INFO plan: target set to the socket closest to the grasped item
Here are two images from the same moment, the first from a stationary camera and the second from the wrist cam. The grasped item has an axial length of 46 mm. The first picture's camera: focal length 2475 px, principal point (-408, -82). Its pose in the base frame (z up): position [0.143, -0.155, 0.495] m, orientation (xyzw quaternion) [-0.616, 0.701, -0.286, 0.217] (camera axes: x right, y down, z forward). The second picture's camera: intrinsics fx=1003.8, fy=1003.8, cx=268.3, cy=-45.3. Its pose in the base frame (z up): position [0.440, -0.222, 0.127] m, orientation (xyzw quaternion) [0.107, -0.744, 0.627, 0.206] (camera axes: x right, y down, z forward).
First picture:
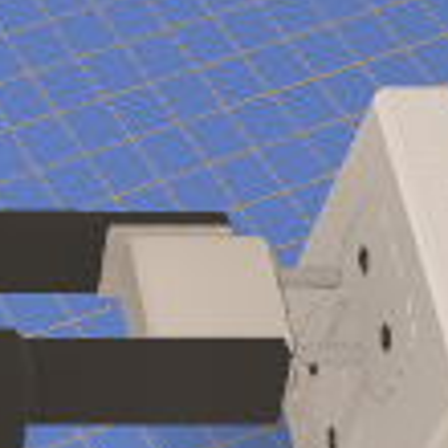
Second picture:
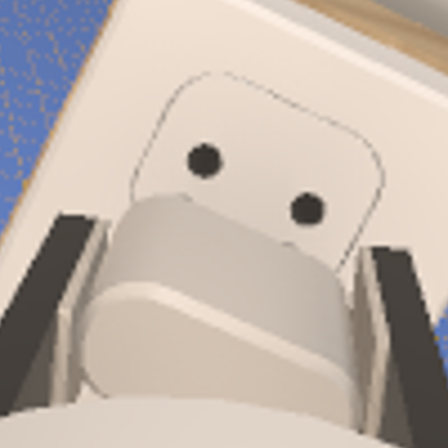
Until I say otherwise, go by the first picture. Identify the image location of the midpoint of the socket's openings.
(374, 298)
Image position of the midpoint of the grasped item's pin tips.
(350, 315)
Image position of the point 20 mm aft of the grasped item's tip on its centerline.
(256, 315)
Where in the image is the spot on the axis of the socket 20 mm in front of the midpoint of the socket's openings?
(279, 297)
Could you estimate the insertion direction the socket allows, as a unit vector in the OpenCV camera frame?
[1.00, 0.01, 0.05]
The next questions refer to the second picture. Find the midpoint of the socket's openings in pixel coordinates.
(256, 185)
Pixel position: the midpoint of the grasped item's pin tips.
(234, 229)
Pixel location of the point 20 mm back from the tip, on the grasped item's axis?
(228, 286)
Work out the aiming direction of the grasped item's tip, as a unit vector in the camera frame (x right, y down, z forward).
[0.01, -0.14, 0.99]
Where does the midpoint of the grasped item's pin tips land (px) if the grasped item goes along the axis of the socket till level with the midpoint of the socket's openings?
(235, 222)
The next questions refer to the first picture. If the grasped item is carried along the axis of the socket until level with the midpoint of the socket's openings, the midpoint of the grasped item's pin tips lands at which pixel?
(364, 315)
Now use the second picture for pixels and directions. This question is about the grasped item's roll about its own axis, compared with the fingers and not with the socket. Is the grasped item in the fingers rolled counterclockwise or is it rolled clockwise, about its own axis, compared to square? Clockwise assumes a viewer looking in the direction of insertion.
Clockwise
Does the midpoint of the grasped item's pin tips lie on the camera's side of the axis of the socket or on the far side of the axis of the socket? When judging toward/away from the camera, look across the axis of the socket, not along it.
Far side
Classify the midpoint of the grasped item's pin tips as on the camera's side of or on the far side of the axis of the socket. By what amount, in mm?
6.6 mm to the far side
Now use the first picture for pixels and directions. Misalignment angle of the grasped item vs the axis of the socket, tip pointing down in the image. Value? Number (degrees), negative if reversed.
0
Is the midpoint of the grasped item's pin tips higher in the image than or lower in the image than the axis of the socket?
Lower
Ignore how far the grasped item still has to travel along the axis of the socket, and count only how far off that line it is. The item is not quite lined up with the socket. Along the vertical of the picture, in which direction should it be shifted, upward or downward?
Upward
